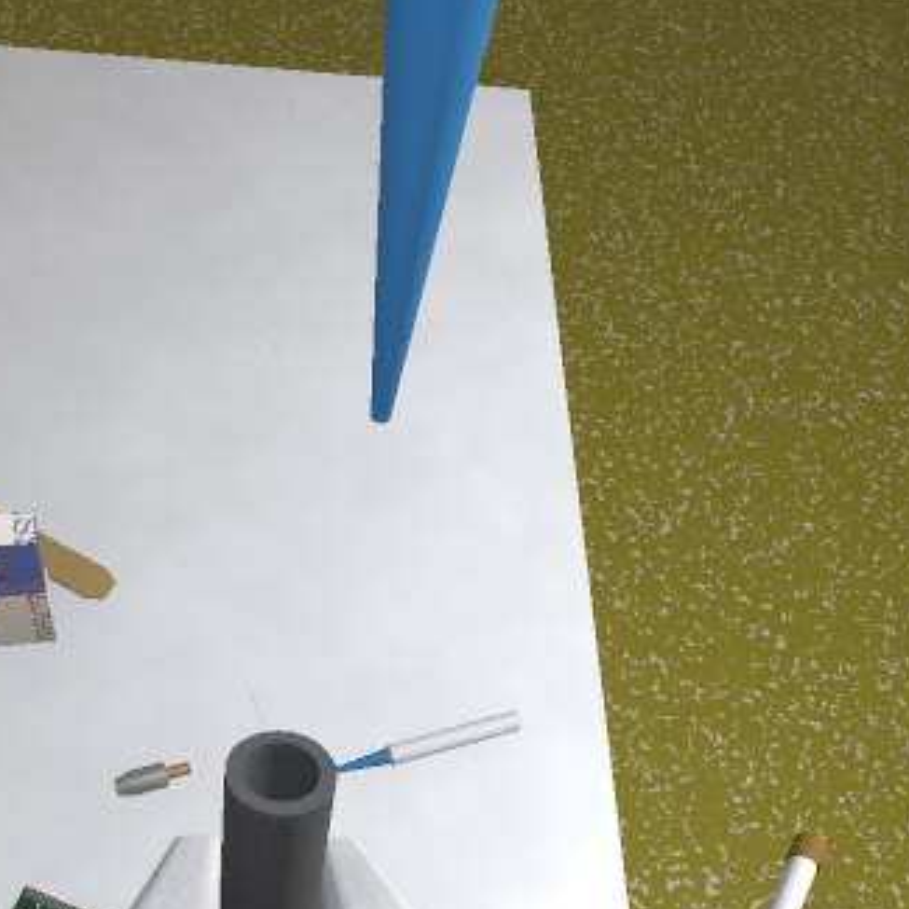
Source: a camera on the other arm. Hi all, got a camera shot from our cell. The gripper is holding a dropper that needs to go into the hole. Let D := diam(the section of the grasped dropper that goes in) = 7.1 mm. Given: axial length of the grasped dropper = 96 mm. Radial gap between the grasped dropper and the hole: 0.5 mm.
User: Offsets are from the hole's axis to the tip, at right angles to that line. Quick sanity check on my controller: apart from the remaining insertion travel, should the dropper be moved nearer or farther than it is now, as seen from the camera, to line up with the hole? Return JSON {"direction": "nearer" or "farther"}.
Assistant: {"direction": "farther"}
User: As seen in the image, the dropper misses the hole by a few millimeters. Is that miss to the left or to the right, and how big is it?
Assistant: To the right, 4.8 mm
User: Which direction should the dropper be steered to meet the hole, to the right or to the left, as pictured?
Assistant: It should be steered to the left.
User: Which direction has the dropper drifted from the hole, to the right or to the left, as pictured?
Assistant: It has drifted to the right.
